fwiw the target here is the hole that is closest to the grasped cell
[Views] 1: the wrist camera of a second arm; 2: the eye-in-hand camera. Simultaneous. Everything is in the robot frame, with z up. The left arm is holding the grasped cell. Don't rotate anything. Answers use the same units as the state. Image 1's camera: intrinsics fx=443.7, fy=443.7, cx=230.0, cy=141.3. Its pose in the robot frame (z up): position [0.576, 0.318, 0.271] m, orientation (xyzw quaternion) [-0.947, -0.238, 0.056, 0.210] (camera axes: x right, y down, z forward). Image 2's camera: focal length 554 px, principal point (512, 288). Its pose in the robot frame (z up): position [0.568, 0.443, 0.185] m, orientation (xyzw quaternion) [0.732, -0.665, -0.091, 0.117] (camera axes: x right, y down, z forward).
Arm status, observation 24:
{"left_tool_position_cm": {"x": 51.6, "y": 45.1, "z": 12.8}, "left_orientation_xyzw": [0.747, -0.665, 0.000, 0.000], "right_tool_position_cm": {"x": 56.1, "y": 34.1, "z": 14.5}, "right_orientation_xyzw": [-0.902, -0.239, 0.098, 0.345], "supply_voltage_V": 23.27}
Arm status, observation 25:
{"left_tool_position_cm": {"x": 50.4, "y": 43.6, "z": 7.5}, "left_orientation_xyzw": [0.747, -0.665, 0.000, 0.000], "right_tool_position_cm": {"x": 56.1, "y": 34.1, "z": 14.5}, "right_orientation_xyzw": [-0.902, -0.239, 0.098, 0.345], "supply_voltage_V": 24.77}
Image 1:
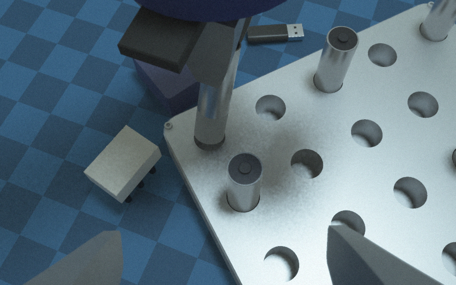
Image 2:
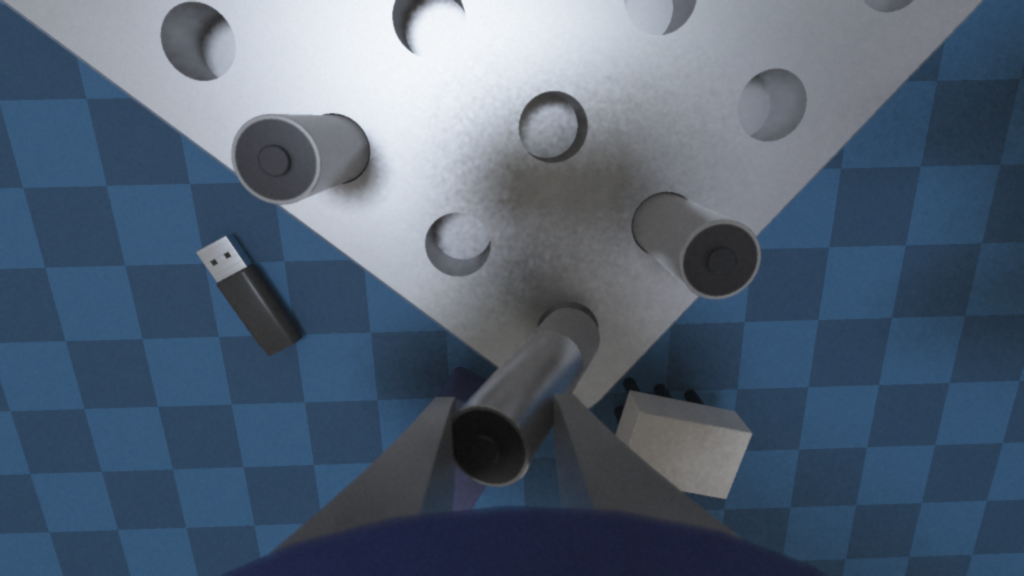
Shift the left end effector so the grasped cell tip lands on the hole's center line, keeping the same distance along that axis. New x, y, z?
{"x": 50.4, "y": 43.6, "z": 7.5}

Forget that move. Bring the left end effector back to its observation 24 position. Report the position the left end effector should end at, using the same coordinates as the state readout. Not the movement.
{"x": 51.6, "y": 45.1, "z": 12.8}

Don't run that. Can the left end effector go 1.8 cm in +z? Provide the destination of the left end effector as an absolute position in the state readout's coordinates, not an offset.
{"x": 50.4, "y": 43.6, "z": 9.3}
